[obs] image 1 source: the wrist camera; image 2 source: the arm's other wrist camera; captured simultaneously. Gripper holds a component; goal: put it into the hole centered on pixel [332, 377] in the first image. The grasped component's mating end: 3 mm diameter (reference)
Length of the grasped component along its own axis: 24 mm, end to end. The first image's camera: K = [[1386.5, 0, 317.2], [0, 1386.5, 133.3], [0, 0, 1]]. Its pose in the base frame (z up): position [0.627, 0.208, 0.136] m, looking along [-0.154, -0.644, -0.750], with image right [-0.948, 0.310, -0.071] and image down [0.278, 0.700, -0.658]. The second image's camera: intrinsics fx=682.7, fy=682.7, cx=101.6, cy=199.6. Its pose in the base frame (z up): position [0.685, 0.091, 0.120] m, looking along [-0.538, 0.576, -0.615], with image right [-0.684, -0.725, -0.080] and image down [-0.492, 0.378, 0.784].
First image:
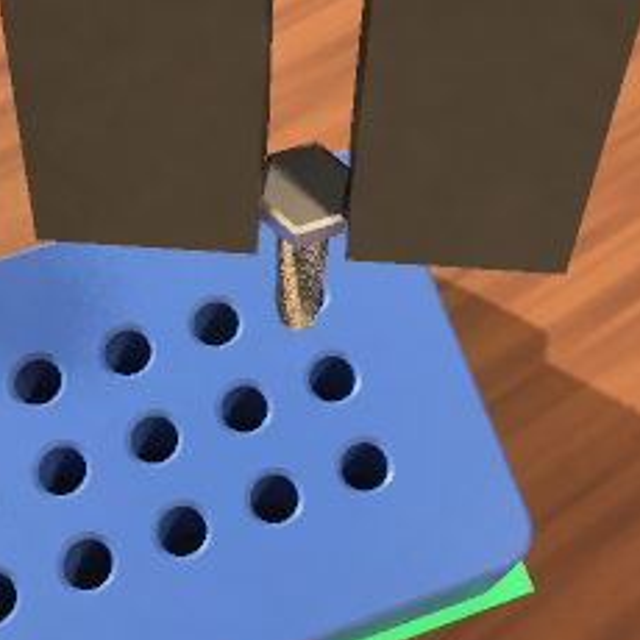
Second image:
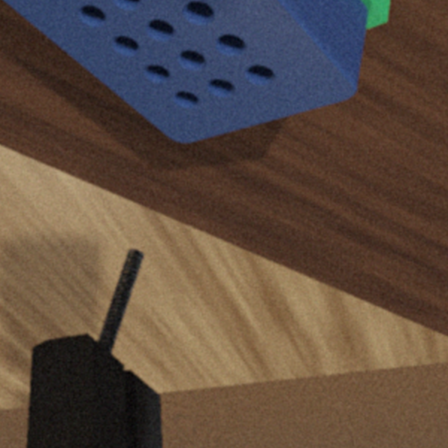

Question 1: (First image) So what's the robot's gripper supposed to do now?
Tilt the component's rear end 3 deg up in the image, pivoting on its tip. Shift the component 3.7 mm right and 5.4 mm up in the image. Then guide it straight in.
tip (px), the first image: (297, 309)
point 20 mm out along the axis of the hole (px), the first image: (341, 309)
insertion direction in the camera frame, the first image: [-0.03, 0.43, 0.90]
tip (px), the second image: (136, 252)
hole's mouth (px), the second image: (221, 88)
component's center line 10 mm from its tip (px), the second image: (117, 308)
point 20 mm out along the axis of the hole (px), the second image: (197, 179)
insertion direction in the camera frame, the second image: [0.28, -0.86, 0.42]
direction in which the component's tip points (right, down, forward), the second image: [0.32, -0.86, 0.39]
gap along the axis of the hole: 36.4 mm
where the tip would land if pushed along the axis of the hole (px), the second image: (187, 77)
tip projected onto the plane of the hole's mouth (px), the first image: (292, 434)
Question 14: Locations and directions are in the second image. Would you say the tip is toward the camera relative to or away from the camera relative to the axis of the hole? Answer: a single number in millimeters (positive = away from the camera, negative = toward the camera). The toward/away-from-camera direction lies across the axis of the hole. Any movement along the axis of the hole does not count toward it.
-0.6
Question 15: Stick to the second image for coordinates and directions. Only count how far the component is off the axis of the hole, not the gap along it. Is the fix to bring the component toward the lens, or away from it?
Away from the lens, 0.6 mm.
